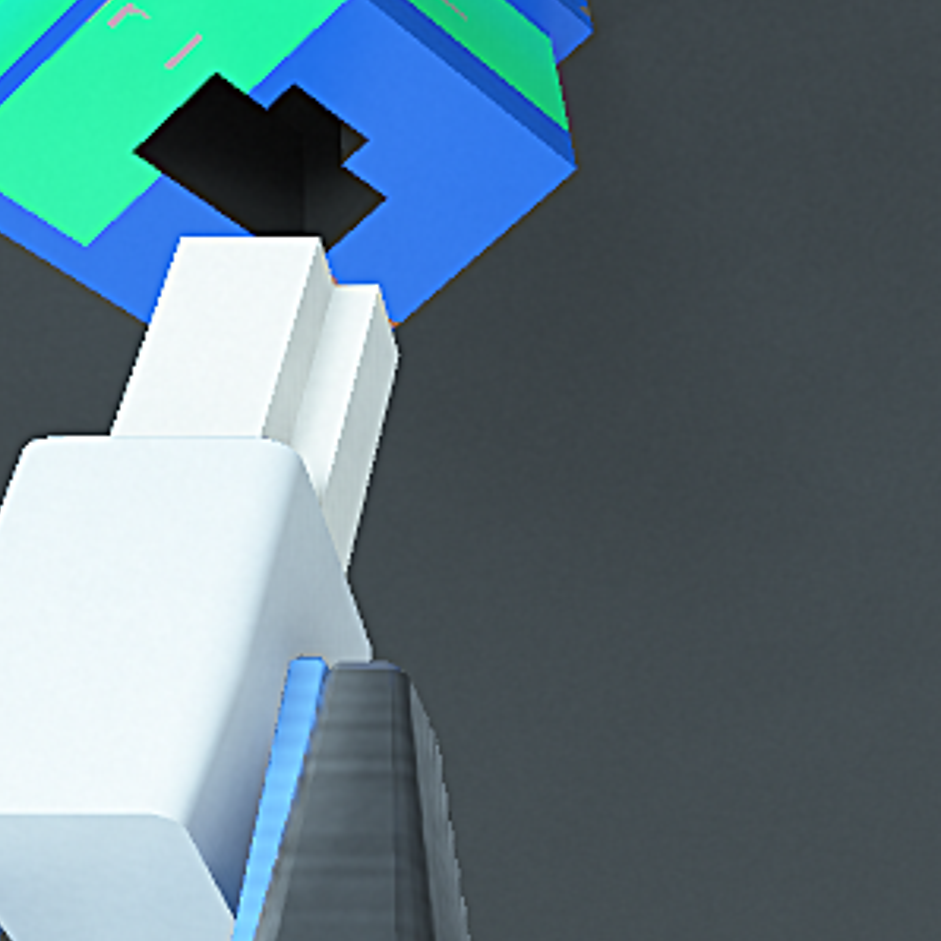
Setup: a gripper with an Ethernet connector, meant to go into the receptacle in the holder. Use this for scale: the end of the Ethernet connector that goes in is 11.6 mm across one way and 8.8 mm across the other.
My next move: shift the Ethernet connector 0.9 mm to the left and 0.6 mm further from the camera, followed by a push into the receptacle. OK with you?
No. Swing the Ethernet connector's back end 12° to the right and 10° nearer to the camera, pivoting on its tip. Turn it 37° anticlockwise, as seen from its back end. Then make that move, and push it straight in.
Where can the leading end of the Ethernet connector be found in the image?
(280, 317)
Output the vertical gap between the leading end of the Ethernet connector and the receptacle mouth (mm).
14.1
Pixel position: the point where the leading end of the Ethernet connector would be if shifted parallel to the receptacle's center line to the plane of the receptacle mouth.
(280, 166)
